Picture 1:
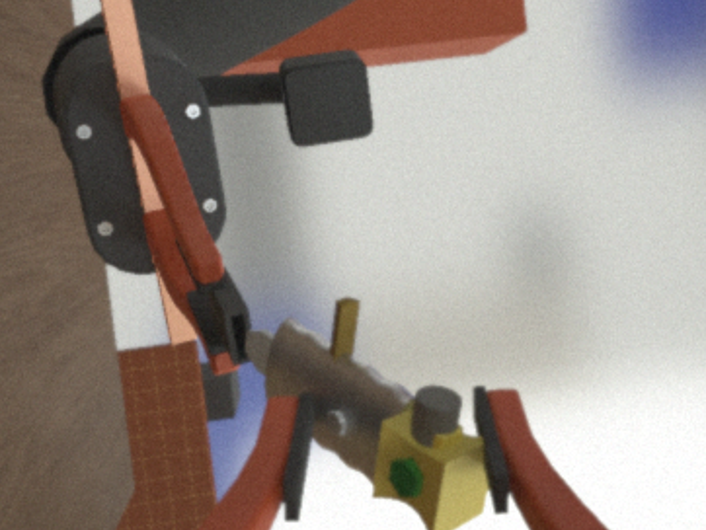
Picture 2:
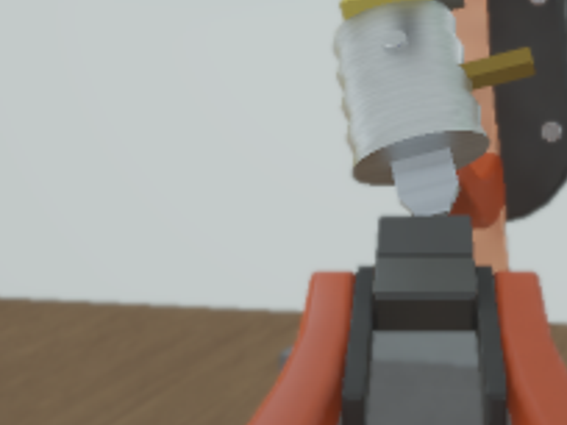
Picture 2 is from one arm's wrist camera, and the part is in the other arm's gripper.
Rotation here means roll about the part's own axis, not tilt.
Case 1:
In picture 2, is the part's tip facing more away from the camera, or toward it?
toward
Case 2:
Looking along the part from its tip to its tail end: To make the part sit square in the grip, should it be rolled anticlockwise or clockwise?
clockwise
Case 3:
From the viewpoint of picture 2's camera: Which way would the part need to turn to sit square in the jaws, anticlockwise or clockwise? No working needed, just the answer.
clockwise
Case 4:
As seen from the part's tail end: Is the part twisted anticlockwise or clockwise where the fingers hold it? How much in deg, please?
clockwise, 13°
